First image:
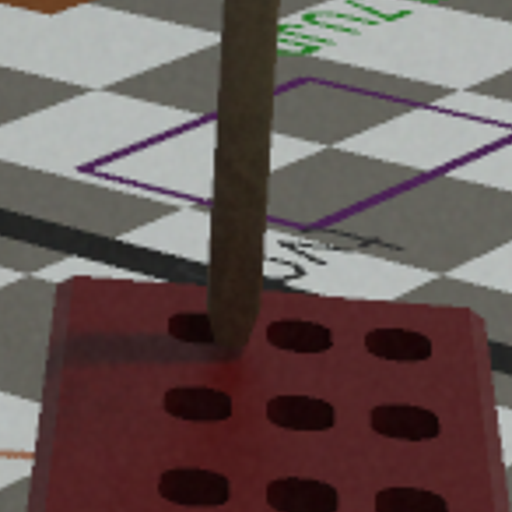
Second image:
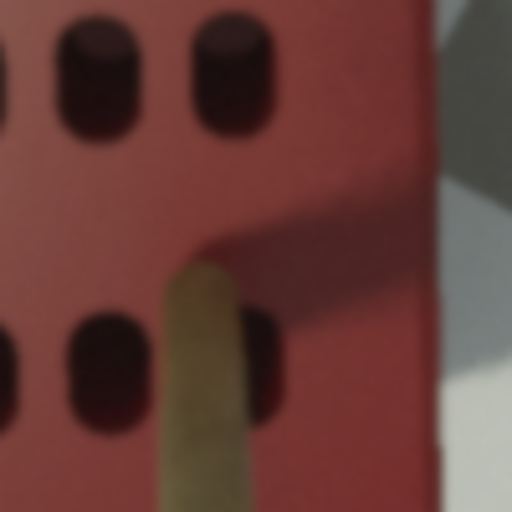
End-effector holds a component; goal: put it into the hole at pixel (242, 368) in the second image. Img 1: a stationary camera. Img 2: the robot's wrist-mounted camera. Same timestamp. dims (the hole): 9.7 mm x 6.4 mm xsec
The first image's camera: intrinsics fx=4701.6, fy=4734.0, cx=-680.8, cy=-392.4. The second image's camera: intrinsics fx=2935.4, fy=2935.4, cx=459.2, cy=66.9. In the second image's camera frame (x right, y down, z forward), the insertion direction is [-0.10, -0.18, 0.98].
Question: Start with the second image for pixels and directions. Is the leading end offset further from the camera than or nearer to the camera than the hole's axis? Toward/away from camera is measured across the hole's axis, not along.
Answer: Nearer
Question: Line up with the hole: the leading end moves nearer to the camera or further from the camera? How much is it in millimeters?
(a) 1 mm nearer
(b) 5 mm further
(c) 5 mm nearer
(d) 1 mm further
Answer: b
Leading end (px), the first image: x=231, y=338
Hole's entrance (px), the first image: x=200, y=328
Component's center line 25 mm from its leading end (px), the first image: x=246, y=93
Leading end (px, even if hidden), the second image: x=199, y=305
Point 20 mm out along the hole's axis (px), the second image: x=249, y=453
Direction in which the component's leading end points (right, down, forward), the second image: [-0.10, -0.18, 0.98]
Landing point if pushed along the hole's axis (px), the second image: x=199, y=302
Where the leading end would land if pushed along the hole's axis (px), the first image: x=230, y=347
